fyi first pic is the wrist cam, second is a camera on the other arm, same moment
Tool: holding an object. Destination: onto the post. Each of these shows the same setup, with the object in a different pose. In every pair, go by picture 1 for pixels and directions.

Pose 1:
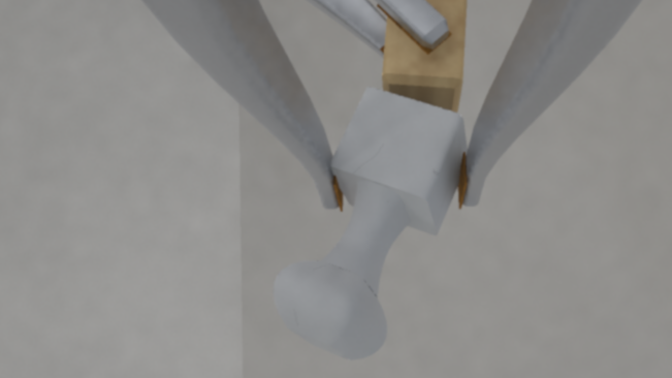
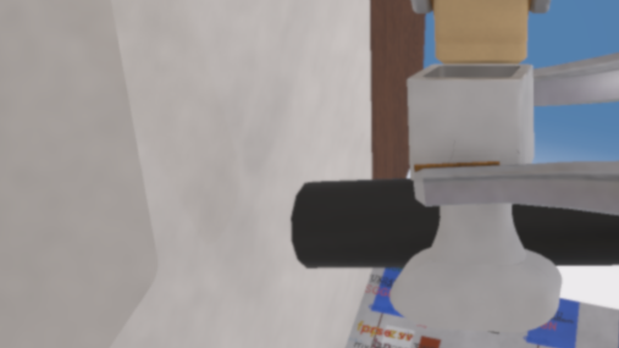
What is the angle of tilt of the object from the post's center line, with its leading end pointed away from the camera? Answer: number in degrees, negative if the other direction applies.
1
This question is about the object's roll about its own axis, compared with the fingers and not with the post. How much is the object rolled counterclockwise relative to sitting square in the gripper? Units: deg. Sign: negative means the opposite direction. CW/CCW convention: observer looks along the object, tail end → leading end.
9
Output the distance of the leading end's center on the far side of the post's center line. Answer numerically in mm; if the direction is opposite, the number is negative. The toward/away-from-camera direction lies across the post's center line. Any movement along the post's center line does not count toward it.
2
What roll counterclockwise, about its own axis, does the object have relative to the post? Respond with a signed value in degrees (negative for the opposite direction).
9
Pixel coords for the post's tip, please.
(421, 101)
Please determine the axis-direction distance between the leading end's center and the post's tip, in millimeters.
5 mm

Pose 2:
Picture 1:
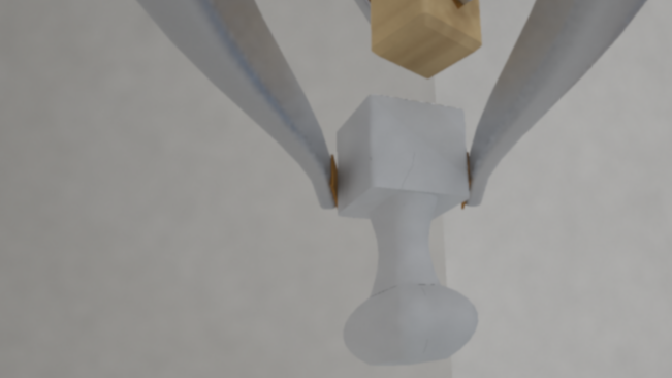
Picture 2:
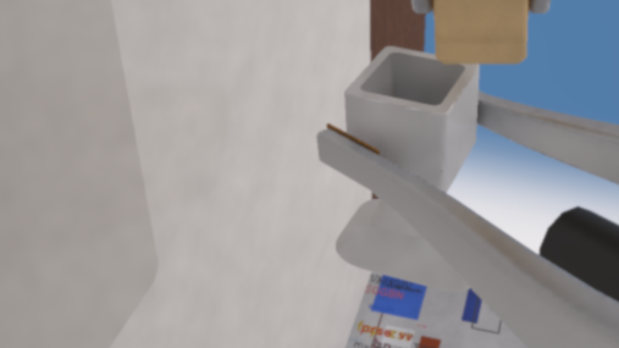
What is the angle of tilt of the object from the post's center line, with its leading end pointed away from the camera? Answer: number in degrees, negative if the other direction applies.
-4
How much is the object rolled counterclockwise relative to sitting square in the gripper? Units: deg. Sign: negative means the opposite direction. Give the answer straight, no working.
-24
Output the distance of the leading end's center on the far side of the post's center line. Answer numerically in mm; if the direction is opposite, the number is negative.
14
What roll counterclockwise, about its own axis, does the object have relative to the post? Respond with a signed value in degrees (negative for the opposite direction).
18
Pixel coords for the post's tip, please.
(426, 54)
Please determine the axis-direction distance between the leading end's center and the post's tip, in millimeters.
9 mm

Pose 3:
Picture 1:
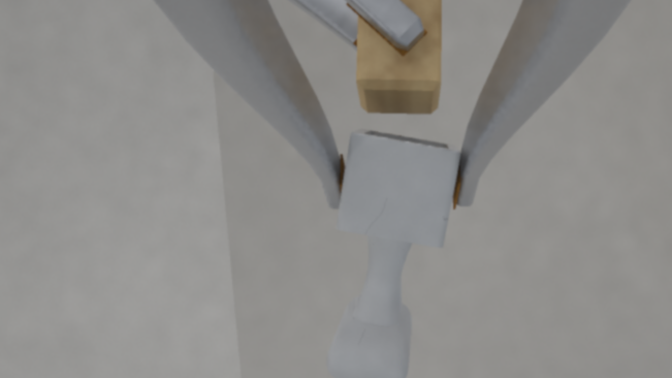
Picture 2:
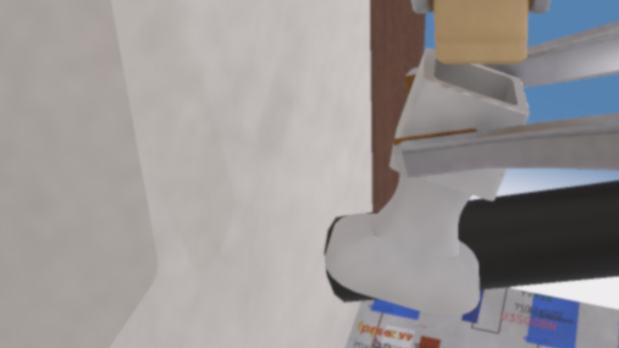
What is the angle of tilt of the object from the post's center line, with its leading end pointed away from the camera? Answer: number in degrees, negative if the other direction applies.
-20
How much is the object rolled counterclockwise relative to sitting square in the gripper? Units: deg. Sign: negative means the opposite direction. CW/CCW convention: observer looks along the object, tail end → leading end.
3
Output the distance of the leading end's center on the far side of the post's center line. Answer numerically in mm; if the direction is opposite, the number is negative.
1
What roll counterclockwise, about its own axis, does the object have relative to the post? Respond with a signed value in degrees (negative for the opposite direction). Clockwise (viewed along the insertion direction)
0
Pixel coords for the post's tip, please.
(398, 102)
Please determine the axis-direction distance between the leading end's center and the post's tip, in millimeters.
8 mm

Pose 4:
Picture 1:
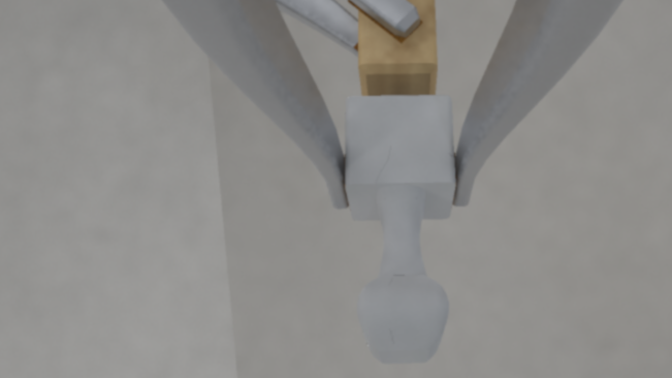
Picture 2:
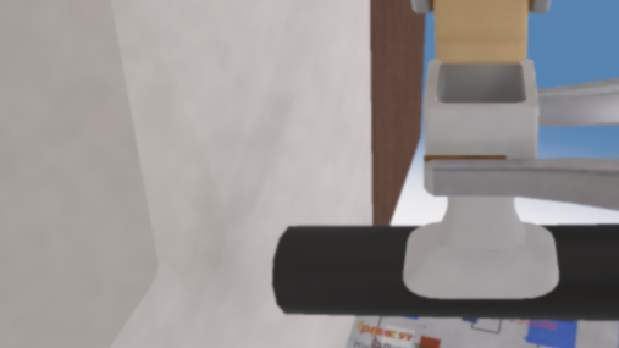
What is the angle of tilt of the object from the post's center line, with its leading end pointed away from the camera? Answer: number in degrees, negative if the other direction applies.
0
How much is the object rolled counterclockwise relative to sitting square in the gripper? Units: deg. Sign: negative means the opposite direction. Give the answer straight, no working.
0
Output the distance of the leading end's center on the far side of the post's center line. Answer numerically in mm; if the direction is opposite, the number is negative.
0
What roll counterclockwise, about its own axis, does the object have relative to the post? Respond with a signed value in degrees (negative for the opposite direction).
0
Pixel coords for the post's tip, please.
(398, 90)
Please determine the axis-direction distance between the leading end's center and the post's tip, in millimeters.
8 mm
